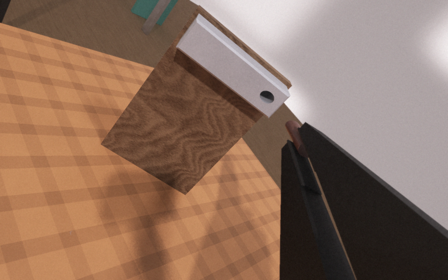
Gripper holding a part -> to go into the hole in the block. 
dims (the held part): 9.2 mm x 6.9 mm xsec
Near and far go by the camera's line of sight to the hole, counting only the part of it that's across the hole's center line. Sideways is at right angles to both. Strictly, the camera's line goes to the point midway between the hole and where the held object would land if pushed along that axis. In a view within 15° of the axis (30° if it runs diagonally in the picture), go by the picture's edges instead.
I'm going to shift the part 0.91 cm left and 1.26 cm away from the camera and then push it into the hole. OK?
Not yet. That move goes the wrong way. Tilt the part's back end 4 degrees left and 4 degrees away from the camera, pivoting on its tip. Roll it 6 degrees clockwise, as seen from its back end. Shift the part 0.91 cm left and 1.26 cm towards the camera. Then guide it straight in.
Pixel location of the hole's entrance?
(267, 97)
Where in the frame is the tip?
(292, 126)
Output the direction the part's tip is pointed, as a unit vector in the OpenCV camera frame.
[-0.03, -0.43, 0.90]
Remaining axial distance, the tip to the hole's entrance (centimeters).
2.08 cm
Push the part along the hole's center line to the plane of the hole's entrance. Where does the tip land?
(286, 110)
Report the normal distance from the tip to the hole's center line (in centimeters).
1.56 cm
